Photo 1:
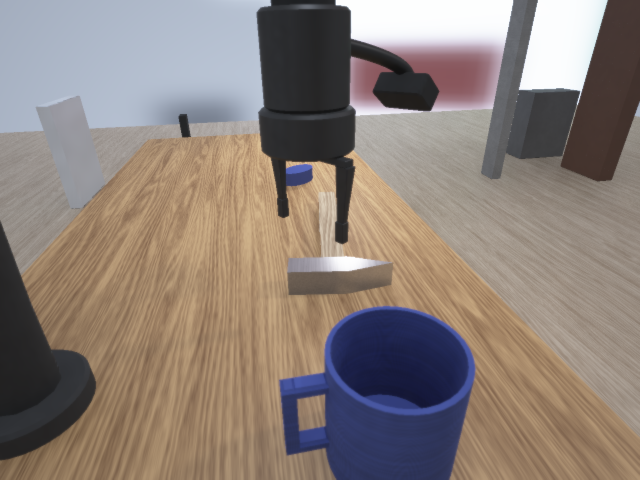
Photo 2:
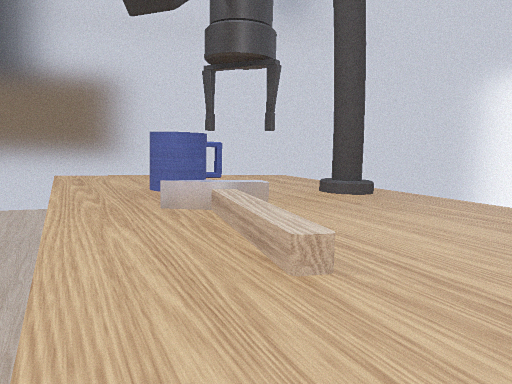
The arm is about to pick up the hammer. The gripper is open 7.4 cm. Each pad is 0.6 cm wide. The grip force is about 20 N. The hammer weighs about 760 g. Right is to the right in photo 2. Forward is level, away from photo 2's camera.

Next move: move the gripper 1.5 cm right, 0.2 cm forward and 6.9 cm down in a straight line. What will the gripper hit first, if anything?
Nothing
